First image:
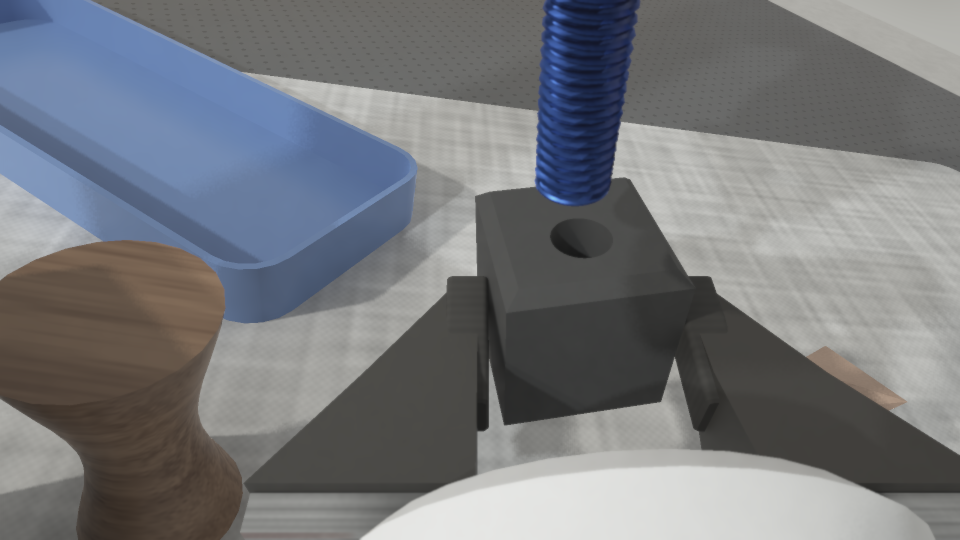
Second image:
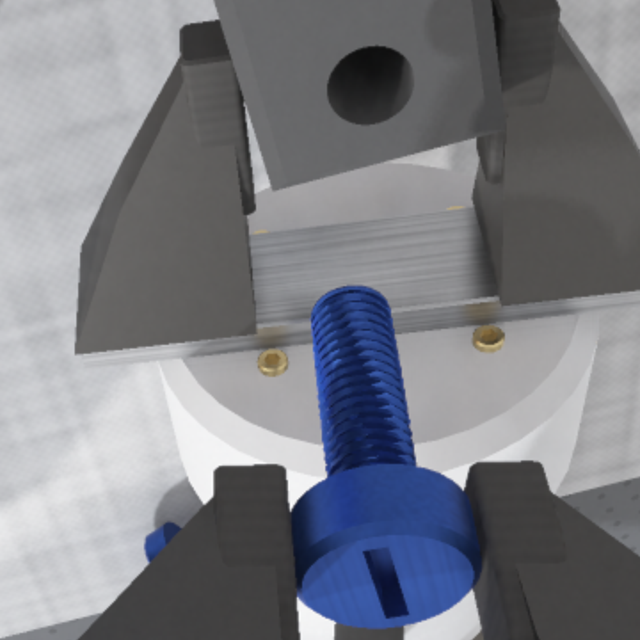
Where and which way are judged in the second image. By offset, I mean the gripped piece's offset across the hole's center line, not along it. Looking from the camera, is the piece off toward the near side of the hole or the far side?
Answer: Far side

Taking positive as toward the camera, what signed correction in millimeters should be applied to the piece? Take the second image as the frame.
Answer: +16.0 mm

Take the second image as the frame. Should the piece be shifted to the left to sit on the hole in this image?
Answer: No

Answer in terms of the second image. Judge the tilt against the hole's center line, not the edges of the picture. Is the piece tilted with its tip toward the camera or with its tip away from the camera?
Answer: It's tilted 2° with its tip toward the camera.

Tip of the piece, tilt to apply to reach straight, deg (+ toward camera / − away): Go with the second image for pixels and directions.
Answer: -2°

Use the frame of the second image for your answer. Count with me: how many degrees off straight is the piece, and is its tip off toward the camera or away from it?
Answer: 2 degrees, toward the camera.
